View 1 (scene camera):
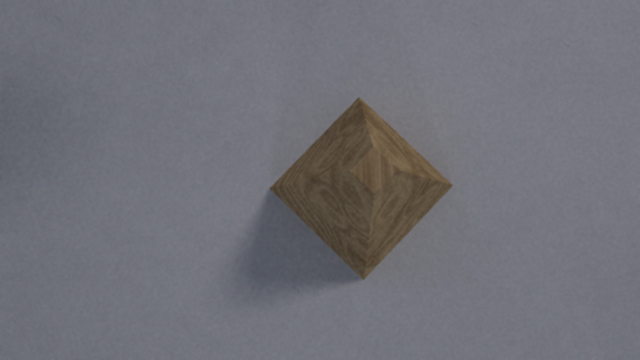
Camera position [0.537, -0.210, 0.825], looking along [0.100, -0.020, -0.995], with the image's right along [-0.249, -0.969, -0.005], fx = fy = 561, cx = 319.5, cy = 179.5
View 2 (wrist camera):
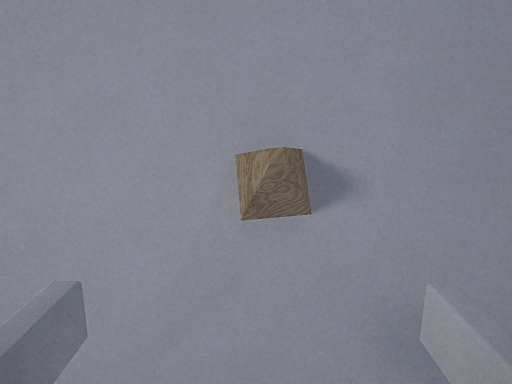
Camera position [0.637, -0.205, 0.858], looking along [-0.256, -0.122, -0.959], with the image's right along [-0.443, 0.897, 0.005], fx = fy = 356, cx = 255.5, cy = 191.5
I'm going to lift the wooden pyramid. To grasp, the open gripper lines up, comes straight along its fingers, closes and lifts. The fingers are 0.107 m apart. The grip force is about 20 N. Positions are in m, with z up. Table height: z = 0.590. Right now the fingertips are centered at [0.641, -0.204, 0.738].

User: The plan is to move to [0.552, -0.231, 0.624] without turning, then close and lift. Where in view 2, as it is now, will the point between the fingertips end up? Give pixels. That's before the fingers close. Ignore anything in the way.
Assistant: [274, 166]

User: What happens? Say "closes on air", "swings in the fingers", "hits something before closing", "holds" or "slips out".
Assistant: holds

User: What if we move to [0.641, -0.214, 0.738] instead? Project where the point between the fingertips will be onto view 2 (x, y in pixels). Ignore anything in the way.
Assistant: [224, 296]

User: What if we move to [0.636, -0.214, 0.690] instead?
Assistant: [237, 285]

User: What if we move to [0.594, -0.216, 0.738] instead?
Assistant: [279, 170]
